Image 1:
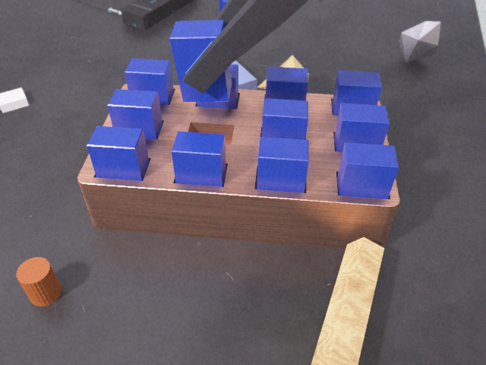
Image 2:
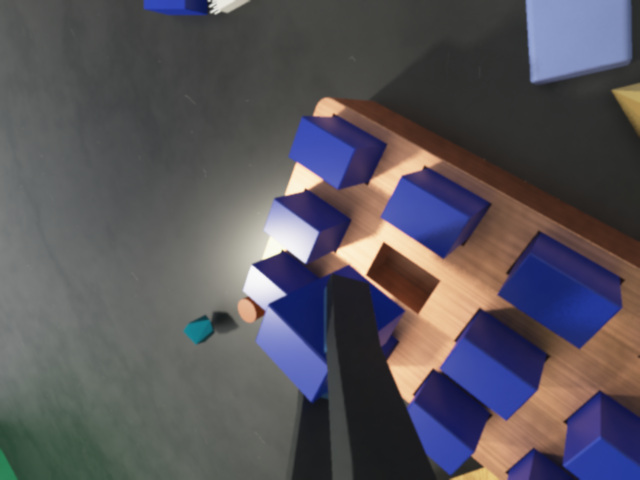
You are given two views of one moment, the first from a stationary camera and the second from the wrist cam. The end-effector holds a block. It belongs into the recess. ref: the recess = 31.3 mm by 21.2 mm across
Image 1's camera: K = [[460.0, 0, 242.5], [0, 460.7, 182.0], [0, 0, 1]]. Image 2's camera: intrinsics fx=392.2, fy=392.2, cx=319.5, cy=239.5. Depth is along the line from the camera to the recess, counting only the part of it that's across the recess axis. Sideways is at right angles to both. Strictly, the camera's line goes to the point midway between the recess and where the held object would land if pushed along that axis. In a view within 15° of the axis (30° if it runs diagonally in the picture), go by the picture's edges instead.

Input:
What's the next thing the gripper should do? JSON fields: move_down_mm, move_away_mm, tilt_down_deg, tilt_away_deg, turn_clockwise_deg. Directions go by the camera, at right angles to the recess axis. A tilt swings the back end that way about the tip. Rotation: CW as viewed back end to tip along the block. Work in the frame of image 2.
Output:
{"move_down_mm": 0.2, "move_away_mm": 0.1, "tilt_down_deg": 3, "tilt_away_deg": -5, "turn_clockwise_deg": 0}
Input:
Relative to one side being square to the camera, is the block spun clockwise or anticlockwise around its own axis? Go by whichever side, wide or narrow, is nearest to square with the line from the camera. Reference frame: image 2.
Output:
Anticlockwise
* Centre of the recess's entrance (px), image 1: x=210, y=133
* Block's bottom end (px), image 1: x=208, y=93
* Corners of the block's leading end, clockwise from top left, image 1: x=189, y=84, x=231, y=84, x=227, y=101, x=184, y=101
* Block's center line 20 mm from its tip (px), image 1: x=203, y=66
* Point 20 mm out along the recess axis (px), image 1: x=209, y=109
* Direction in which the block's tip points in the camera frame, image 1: [0.08, 0.67, 0.74]
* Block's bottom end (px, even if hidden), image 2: x=368, y=302
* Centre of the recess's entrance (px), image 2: x=400, y=277
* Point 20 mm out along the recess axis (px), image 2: x=381, y=292
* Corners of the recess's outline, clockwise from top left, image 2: x=383, y=241, x=440, y=280, x=418, y=314, x=365, y=275
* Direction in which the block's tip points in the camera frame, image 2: [0.65, -0.24, 0.72]
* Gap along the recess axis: 3.25 cm
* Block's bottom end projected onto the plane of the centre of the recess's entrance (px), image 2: x=400, y=277
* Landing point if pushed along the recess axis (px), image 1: x=210, y=132
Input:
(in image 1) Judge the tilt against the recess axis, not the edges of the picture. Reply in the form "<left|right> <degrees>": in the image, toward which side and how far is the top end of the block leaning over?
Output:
left 5
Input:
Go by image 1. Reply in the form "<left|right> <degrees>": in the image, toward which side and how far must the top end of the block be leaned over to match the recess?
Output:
right 5
